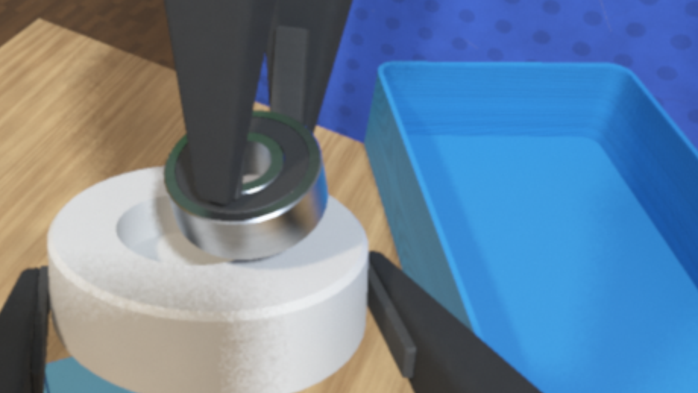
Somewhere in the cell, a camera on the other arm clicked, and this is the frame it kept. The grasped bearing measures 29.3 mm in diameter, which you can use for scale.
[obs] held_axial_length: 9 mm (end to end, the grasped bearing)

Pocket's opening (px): (191, 226)
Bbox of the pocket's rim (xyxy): [116, 193, 267, 265]
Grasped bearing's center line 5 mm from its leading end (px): (244, 177)
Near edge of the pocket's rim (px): (188, 265)
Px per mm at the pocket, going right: 5.0
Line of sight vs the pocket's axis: 63 degrees
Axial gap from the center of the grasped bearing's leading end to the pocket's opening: 9 mm
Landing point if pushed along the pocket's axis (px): (248, 241)
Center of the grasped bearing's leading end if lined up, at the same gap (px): (190, 182)
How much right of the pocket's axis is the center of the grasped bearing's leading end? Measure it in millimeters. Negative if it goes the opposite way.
11
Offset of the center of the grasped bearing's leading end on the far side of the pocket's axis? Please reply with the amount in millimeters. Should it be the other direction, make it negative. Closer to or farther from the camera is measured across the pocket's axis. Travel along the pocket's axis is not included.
-5
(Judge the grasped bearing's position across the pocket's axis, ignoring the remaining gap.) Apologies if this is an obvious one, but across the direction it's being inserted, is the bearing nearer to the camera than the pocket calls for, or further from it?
nearer
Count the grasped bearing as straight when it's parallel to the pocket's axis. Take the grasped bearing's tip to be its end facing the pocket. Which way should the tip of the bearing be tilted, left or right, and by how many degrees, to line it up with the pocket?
Left, 11 degrees
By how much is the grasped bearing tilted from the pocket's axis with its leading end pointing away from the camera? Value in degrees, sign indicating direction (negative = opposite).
21
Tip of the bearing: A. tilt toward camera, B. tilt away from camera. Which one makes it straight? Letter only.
A
